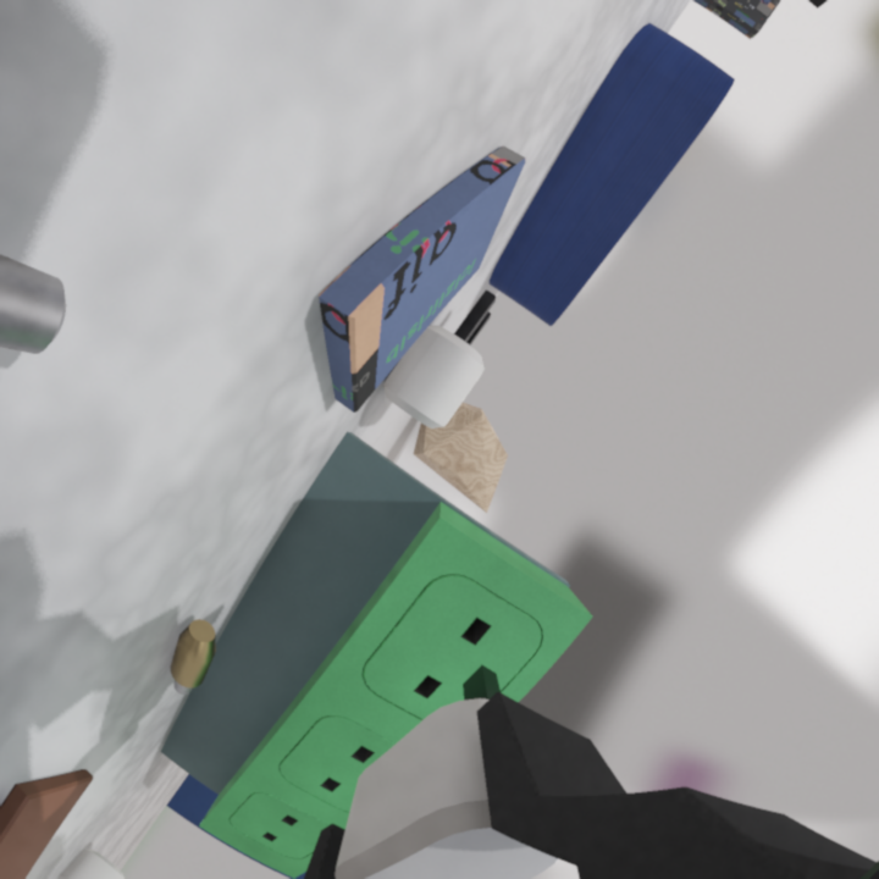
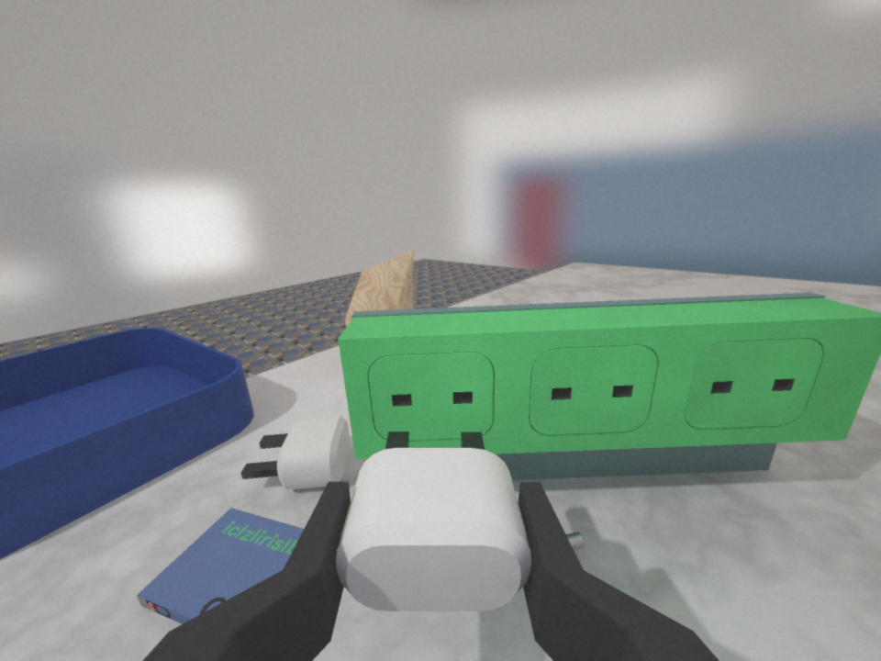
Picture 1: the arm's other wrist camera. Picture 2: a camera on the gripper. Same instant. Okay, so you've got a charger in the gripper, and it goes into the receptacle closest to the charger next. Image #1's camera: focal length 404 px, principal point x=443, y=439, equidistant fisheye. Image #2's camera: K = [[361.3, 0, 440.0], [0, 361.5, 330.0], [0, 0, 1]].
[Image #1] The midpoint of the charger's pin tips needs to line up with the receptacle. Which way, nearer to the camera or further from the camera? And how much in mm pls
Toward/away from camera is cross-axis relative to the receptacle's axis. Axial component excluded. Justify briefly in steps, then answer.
Image #1: leading end at x=446, y=708, receptacle at x=451, y=660
Image #2: leading end at x=435, y=436, receptacle at x=432, y=399
Let g be the gap along the axis, d the offset away from image #1's camera, and s the offset to the right in image #1
s ≈ -1.3 mm
In image #1 it looks 11.2 mm out along the axis: 0.52 g + 0.85 d + 0.01 s = 11.2
In image #2 it looks 11.2 mm out along the axis: 0.51 g - 0.56 d - 0.66 s = 11.2
Solving: g = 20.8 mm, d = 0.5 mm
Final answer: 0.5 mm nearer
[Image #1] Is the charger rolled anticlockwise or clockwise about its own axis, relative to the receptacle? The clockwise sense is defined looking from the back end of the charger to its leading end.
clockwise
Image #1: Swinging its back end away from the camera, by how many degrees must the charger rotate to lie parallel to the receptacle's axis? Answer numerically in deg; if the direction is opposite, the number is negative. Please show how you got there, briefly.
Leading end at x=446, y=708
30 mm back along its center line: x=448, y=811
If it were straight, that would be at x=448, y=811
The difference has a component of 0.0 px nearer to the camera
At about 3.31 px/mm, that's 0.0 / 3.31 = 0.0 mm
Its back end leans asin(0.0 / 30) = 0° that way
Final answer: 0
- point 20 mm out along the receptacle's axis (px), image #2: x=431, y=432
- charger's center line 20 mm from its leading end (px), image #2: x=434, y=484
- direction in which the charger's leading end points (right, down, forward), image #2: [-0.01, -0.34, 0.94]
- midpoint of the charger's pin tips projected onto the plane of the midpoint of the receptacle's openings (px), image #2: x=435, y=400
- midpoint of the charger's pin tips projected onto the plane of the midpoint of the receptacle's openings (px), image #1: x=446, y=662
